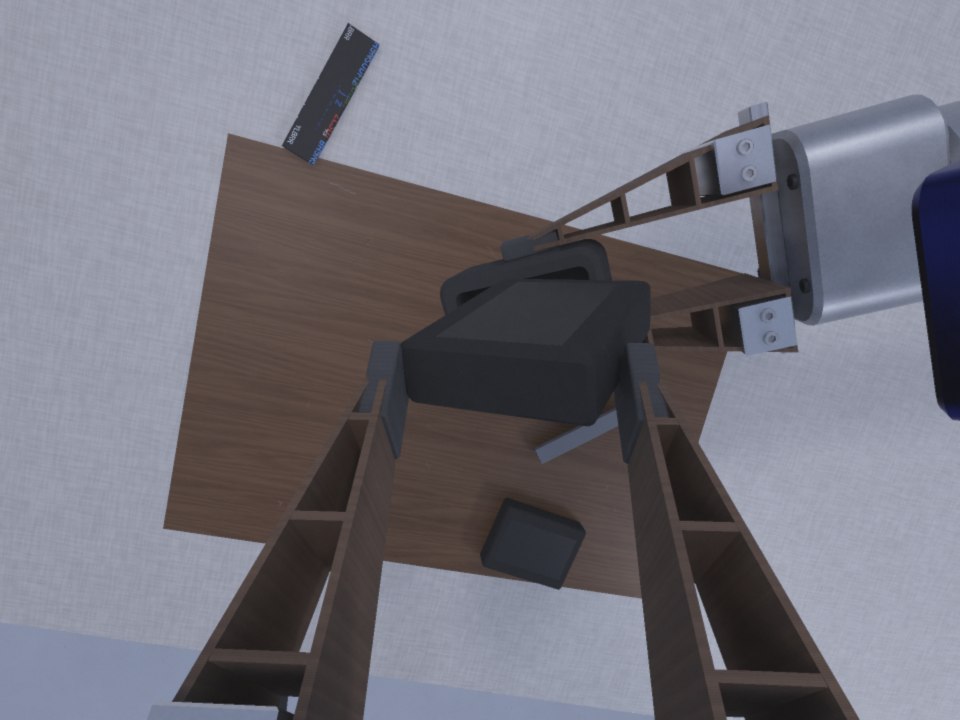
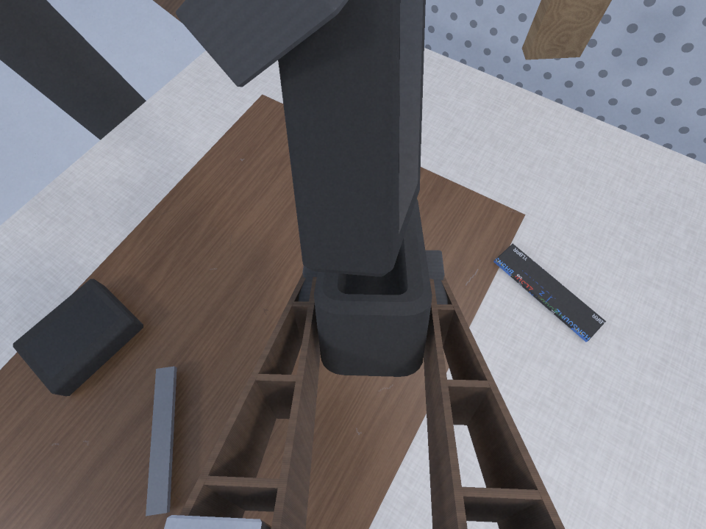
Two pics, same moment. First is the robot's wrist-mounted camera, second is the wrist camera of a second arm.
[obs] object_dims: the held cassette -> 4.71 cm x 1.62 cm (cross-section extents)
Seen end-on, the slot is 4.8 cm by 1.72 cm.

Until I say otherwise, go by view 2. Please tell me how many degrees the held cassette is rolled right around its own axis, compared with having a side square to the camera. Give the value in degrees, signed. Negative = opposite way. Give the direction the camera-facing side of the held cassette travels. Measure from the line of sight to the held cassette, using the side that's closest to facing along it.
-12
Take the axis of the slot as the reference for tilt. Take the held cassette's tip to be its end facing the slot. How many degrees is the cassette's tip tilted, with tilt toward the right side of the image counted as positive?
2°
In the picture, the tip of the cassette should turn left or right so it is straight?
left
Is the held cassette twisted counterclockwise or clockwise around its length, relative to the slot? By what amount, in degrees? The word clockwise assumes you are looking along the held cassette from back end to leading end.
11 degrees clockwise
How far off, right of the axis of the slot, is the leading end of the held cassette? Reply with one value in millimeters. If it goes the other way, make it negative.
-0.3
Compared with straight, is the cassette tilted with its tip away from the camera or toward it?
It's tilted with its tip toward the camera.
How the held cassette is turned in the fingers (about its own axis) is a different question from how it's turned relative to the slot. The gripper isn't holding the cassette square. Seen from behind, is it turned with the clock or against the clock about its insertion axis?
It's turned against the clock.
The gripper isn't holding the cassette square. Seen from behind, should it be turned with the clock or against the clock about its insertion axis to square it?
It should be turned with the clock.
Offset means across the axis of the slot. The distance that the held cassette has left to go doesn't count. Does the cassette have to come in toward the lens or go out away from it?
out
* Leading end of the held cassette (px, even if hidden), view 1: (572, 304)
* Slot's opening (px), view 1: (523, 304)
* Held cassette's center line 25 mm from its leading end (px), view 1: (544, 331)
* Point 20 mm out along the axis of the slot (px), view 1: (509, 318)
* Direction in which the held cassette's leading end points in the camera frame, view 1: [0.45, -0.37, 0.81]
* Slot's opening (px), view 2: (373, 236)
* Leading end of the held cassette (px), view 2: (372, 224)
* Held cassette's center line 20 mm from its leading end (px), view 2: (369, 130)
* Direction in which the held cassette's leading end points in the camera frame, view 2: [0.05, 0.88, 0.47]
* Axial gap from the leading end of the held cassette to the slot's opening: 17.0 mm
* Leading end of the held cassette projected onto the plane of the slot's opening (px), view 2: (371, 282)
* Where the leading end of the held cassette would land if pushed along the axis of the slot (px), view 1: (579, 293)
